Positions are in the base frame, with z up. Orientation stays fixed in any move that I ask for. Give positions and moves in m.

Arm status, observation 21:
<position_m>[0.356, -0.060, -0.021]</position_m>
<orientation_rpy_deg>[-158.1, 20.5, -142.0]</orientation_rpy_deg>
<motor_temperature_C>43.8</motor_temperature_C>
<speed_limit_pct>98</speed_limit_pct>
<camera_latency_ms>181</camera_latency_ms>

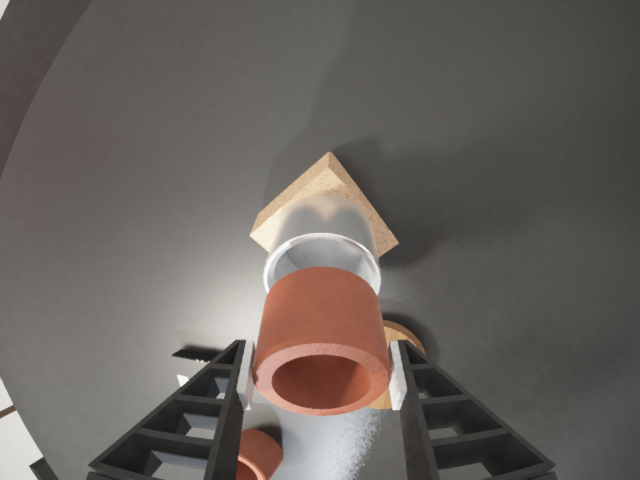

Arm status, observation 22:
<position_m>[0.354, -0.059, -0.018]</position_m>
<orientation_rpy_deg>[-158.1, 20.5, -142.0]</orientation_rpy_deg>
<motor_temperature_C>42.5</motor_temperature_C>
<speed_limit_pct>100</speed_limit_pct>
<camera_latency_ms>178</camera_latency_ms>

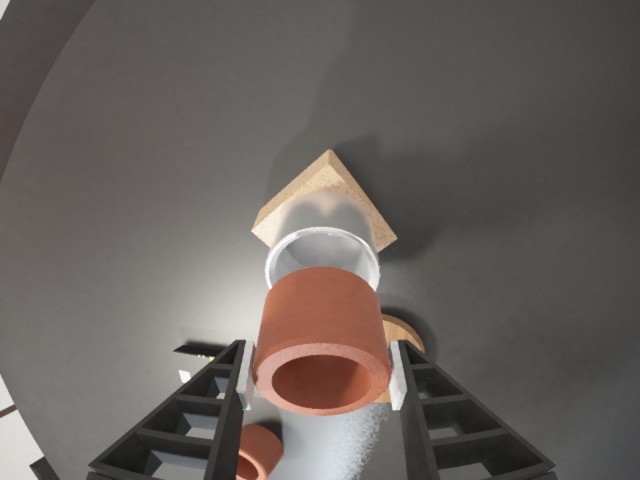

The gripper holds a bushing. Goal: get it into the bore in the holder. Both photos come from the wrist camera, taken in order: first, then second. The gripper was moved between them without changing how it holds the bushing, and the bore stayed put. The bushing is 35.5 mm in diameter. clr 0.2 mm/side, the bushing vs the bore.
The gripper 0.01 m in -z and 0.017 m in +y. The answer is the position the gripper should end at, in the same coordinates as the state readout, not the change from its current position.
[0.354, -0.042, -0.028]
